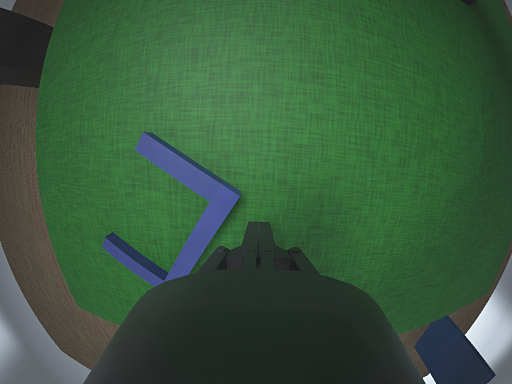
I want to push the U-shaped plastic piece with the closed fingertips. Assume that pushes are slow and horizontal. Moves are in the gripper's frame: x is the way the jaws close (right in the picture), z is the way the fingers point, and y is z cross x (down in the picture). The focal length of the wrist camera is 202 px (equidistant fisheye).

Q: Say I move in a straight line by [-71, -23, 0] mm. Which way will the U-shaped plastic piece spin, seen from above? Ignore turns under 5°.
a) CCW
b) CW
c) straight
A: a

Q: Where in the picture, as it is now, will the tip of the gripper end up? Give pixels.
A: [169, 200]

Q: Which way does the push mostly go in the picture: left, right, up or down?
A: left

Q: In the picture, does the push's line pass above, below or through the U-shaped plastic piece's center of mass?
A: Above it
